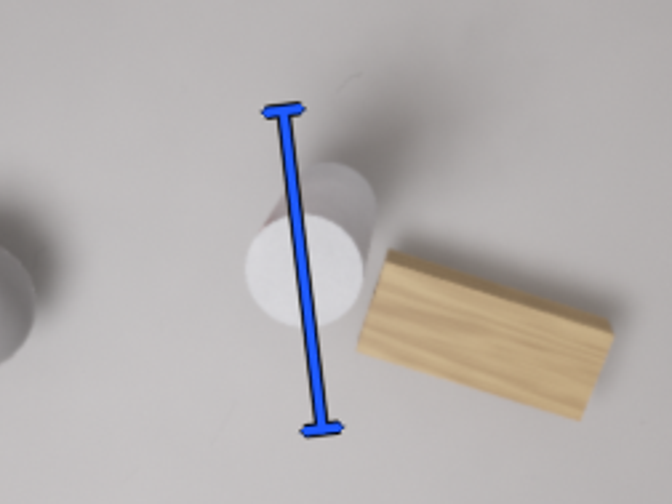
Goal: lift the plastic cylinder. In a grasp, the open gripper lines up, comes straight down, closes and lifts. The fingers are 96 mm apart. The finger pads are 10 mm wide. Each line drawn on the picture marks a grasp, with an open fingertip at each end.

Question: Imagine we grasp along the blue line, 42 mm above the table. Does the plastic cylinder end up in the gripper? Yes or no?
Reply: Yes
